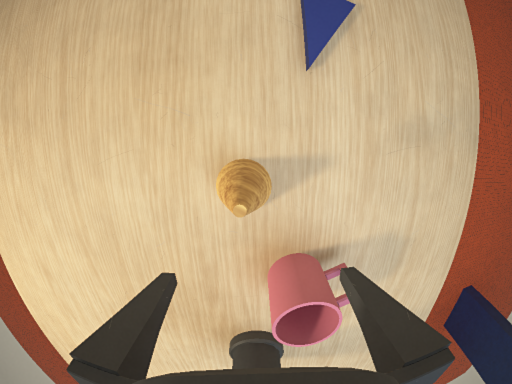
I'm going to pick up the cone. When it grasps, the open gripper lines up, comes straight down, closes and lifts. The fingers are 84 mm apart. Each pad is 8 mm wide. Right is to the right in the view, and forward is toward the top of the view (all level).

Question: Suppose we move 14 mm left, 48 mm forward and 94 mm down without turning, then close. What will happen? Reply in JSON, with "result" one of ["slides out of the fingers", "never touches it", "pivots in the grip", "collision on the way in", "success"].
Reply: {"result": "never touches it"}
